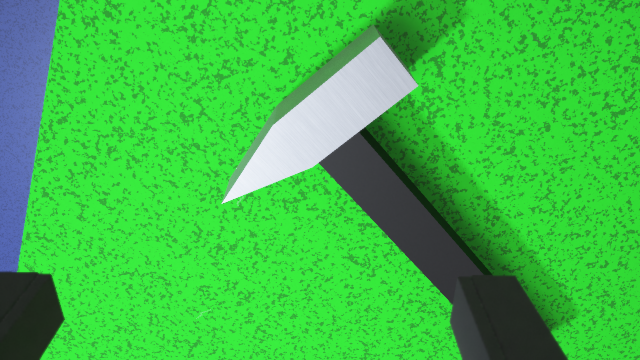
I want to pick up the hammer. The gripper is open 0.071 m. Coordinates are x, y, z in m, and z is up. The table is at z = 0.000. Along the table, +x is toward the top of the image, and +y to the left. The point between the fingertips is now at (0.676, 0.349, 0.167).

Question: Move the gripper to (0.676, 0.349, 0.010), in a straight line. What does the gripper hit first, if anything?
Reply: The hammer

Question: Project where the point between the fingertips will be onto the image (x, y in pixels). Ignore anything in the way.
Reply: (292, 67)

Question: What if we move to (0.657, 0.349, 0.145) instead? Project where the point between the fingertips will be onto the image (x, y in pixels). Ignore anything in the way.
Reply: (271, 299)

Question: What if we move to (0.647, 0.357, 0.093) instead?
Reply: (260, 217)
